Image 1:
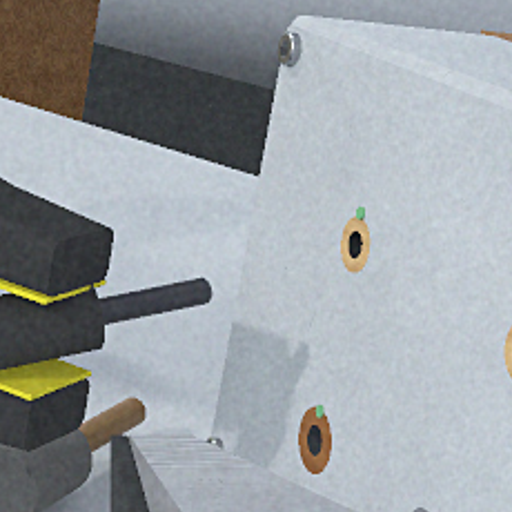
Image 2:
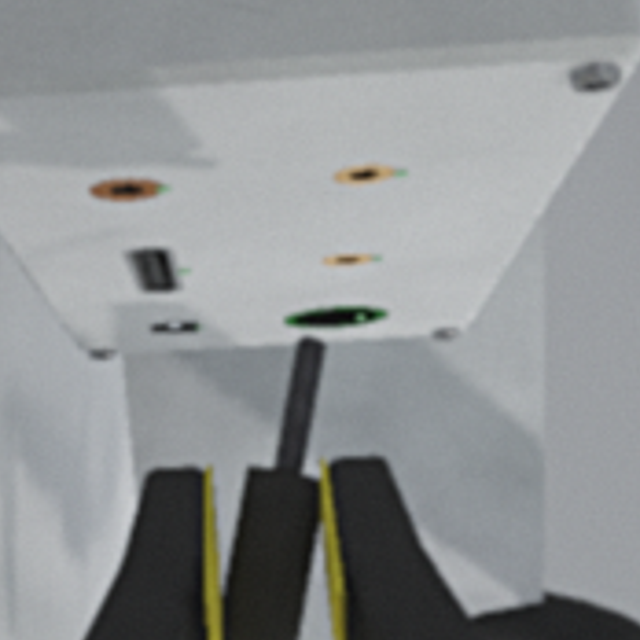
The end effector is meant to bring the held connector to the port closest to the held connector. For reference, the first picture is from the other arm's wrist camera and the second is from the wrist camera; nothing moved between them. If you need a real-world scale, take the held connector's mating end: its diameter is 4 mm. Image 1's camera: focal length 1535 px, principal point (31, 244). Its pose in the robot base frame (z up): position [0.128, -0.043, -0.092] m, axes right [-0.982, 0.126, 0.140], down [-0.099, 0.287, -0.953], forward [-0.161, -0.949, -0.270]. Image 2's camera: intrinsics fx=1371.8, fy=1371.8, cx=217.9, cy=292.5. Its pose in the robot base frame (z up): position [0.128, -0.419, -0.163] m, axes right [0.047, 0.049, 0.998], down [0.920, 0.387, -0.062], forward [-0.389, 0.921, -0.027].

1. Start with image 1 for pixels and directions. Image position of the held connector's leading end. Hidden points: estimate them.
(208, 289)
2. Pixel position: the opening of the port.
(355, 244)
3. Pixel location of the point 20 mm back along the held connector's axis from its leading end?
(79, 316)
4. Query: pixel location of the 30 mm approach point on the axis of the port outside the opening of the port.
(170, 234)
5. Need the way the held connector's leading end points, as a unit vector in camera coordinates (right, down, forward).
[0.96, -0.18, 0.22]
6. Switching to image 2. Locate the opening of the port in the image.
(363, 174)
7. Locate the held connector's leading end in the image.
(312, 338)
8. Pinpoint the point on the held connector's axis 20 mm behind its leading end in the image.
(284, 490)
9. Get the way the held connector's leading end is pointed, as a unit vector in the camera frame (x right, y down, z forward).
[0.20, -0.95, 0.23]
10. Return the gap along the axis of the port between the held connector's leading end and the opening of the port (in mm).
22.1
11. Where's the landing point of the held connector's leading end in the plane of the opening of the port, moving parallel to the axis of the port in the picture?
(301, 176)
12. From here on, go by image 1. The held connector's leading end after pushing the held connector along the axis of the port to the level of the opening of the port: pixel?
(341, 295)
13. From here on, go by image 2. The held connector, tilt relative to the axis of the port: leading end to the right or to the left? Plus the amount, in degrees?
14° right
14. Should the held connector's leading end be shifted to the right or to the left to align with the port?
right
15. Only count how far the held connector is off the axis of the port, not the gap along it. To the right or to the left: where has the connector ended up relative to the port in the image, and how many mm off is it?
To the left, 8.3 mm
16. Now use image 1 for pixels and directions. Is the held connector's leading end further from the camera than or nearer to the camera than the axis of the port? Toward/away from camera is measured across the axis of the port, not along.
further
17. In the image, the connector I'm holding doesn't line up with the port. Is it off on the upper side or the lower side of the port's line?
lower
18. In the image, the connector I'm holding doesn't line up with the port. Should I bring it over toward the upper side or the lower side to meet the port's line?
upper
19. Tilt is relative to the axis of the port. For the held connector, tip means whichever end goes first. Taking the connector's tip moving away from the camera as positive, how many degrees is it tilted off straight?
-5°
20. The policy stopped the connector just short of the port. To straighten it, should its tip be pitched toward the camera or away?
Its tip should be pitched away from the camera.
